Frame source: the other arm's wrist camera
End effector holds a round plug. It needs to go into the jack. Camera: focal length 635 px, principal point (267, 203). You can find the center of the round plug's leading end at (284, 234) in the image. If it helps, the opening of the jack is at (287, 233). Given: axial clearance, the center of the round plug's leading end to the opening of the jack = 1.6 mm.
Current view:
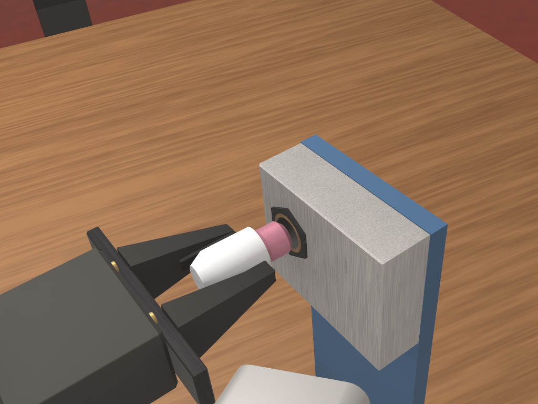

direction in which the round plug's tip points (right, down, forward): [0.84, -0.42, 0.34]
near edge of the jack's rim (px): (294, 229)

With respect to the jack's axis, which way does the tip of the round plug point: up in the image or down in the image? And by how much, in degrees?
down, 1 degree
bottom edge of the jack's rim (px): (296, 248)
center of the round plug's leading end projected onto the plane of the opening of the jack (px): (287, 233)

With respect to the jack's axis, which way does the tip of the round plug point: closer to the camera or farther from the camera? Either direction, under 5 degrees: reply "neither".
neither
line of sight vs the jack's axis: 67 degrees
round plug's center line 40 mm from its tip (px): (206, 276)
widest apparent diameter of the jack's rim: 36 px
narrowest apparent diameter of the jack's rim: 14 px
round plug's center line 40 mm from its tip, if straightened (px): (208, 277)
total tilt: 3 degrees
